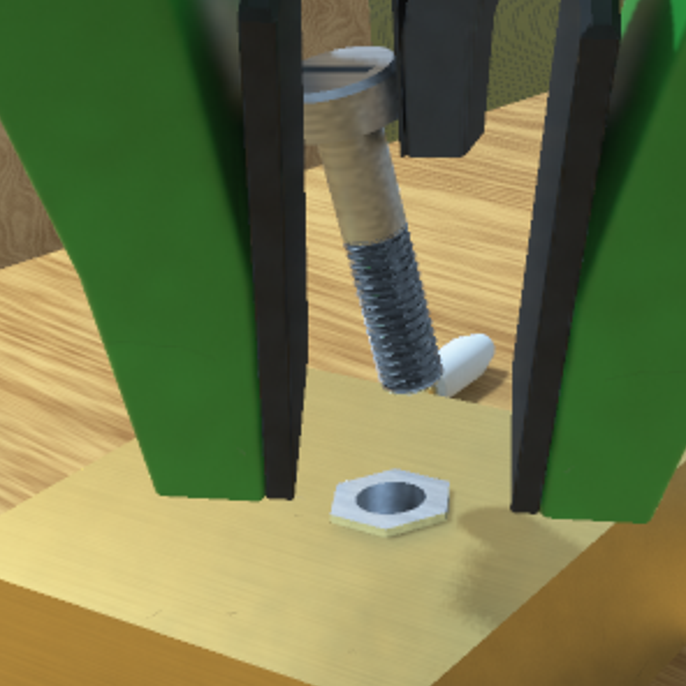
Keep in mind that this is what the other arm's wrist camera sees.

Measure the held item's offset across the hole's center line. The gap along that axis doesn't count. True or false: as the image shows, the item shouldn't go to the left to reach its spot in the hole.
False

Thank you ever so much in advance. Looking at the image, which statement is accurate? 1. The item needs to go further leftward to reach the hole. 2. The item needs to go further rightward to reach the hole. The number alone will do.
1

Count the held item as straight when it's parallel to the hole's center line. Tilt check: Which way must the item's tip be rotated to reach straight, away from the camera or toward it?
The tip must be rotated 5.0° toward the camera.

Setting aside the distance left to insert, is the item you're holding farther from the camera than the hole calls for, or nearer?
Farther

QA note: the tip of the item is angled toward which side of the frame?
Right

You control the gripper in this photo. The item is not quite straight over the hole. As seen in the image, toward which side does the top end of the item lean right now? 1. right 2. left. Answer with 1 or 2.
2
